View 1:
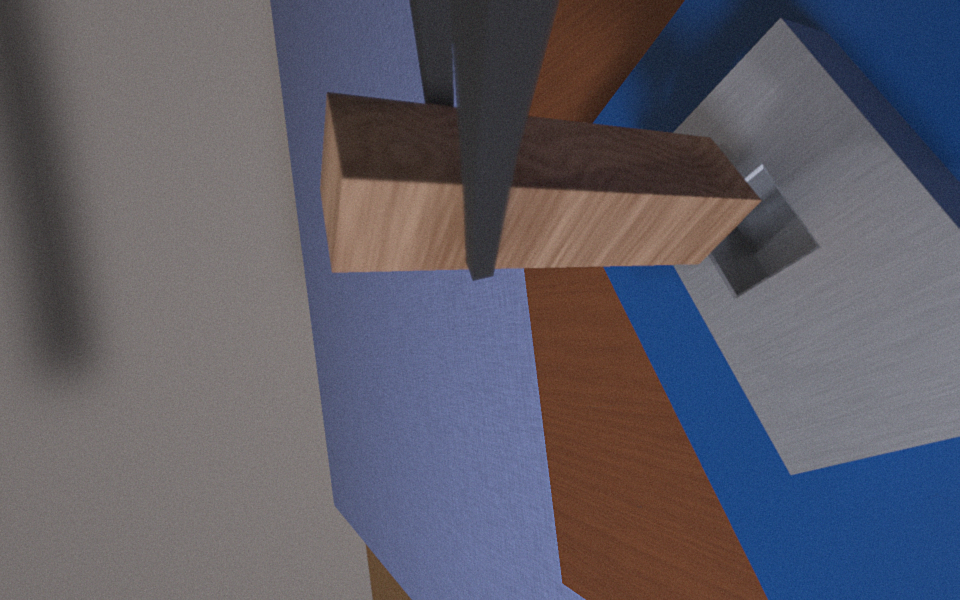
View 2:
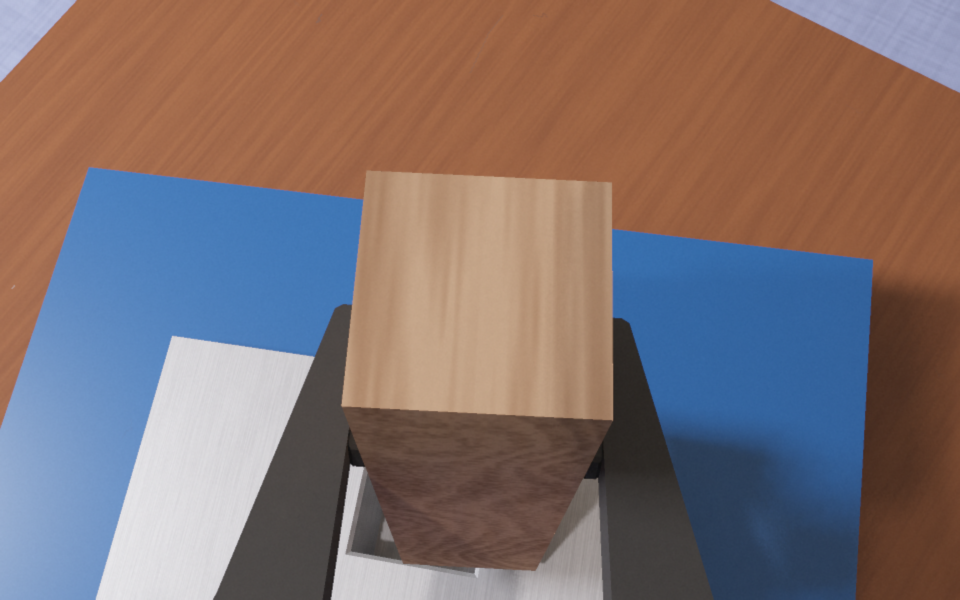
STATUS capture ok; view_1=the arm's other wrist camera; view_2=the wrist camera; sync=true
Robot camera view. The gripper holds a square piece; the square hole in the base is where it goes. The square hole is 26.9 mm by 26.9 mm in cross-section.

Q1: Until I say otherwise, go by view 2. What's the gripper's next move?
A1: Tilt the square piece's back end 6.9 deg to the left and 2.9 deg toward the bottom of the picture, pivoting on its leading end. Twist it 7.5 deg clockwise, as seen from its back end. Move the square piece 0.0118 m to the left and 0.0025 m toward the top of the picture. Then guide it straight in.
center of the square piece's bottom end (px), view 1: (704, 202)
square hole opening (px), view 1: (747, 234)
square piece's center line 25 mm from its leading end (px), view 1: (637, 198)
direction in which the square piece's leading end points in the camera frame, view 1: [0.92, -0.05, 0.40]
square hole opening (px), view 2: (423, 498)
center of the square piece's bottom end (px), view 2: (472, 501)
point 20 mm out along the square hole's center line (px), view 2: (407, 482)
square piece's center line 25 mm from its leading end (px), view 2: (474, 472)
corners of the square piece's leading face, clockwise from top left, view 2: (412, 434), (538, 441), (535, 571), (403, 563)
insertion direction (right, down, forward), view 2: [0.11, 0.34, 0.93]
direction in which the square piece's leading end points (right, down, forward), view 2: [-0.01, 0.39, 0.92]
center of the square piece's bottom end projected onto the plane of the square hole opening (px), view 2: (478, 509)
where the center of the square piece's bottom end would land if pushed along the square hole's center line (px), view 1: (727, 201)

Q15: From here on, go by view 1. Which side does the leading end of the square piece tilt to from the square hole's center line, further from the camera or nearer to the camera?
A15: nearer
